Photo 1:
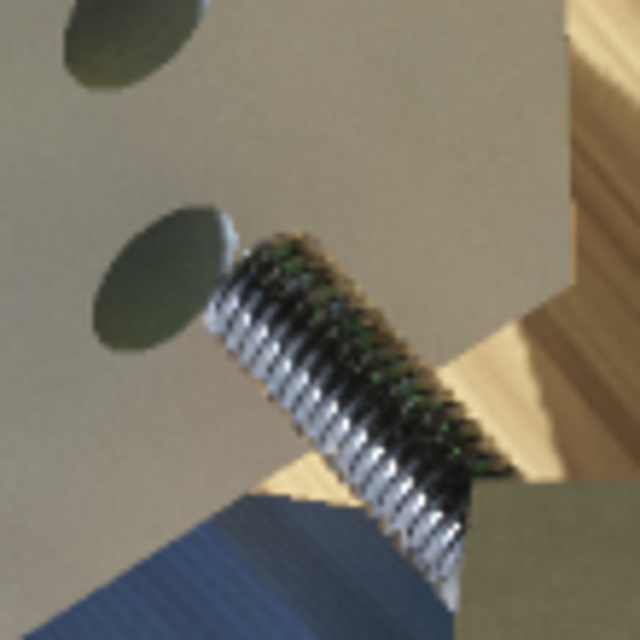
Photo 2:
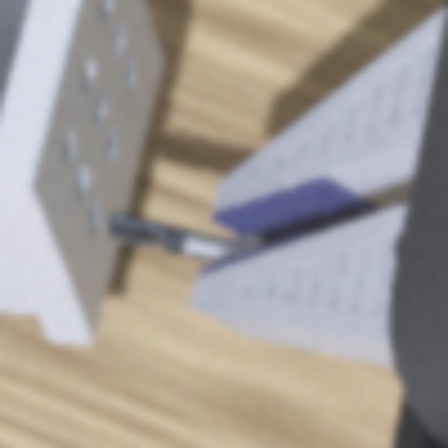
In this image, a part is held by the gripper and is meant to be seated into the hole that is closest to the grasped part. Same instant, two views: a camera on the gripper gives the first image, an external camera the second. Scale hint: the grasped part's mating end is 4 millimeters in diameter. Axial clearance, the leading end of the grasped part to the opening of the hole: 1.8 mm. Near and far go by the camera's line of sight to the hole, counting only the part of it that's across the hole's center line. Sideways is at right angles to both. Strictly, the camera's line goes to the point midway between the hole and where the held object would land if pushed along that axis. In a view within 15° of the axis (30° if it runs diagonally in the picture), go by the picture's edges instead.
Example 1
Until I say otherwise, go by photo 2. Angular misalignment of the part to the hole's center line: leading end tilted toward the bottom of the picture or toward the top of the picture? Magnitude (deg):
Up, 7 degrees

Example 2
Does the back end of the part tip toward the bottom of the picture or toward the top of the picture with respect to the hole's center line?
Down

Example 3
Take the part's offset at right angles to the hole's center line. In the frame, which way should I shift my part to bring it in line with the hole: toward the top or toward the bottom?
top

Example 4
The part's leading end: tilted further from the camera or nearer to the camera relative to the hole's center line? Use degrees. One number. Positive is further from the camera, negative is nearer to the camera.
4

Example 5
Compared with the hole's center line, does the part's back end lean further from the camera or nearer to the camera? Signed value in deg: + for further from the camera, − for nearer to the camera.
-4

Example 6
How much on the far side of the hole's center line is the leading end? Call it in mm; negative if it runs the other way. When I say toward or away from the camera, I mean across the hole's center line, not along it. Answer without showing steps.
2

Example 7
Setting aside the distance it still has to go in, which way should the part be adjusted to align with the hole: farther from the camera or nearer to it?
Nearer
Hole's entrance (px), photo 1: (164, 279)
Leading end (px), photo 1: (258, 281)
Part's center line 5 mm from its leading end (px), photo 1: (364, 401)
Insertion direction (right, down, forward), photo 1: [-0.65, -0.43, 0.62]
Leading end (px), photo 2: (110, 224)
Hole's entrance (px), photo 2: (94, 216)
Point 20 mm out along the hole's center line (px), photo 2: (244, 231)
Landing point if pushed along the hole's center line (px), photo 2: (96, 222)
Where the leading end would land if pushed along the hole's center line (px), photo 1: (220, 244)
